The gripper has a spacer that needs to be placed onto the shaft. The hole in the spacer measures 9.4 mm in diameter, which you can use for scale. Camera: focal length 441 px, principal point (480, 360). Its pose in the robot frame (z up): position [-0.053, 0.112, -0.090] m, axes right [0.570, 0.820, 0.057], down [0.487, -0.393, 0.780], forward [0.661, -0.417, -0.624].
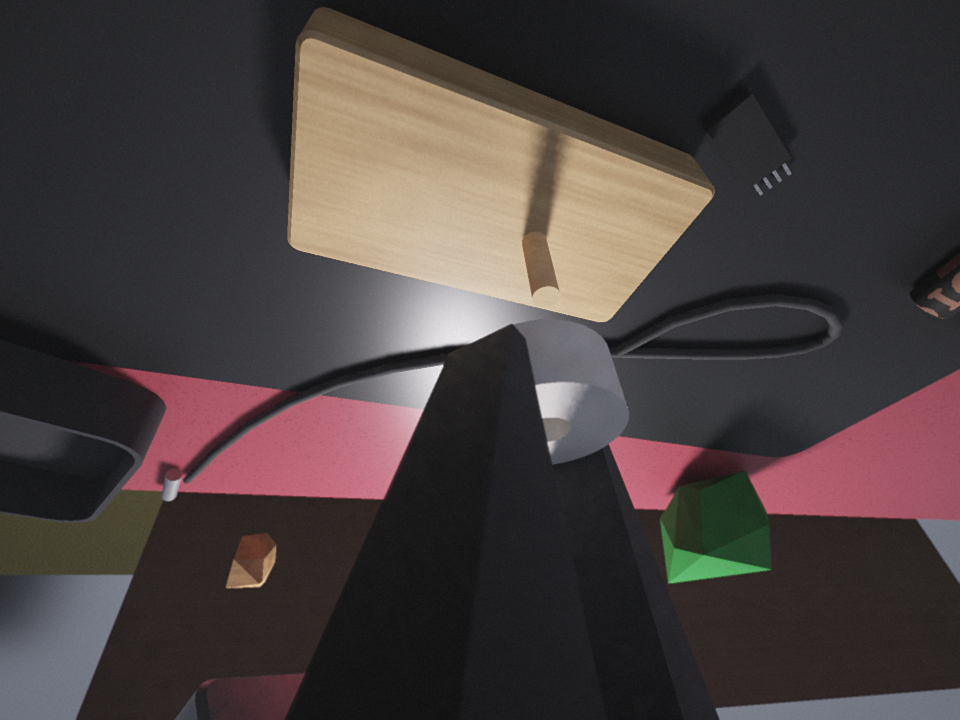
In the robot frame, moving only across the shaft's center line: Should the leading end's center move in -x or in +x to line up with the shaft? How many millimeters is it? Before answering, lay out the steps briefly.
Move right ≈ 5.4 mm, along [0.37, 0.93, 0.00]
Move away from the camera ≈ -0.4 mm, along [0.93, -0.37, 0.00]
x: 5.4 × 0.37 + -0.4 × 0.93 = 1.6 mm
Final answer: +x, 1.6 mm
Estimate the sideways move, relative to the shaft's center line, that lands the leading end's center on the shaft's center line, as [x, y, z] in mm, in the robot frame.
[1.6, 5.2, 0.0]
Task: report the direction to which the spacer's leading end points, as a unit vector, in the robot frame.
[-0.01, -0.01, -1.00]
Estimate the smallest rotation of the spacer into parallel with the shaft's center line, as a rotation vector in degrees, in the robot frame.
[0, 0, 0]
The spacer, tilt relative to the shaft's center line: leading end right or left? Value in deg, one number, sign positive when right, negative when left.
0
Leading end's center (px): (534, 369)
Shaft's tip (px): (546, 297)
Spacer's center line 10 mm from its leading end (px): (542, 410)
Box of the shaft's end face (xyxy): [532, 286, 560, 307]
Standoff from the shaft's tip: 19.7 mm
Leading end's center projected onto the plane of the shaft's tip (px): (523, 303)
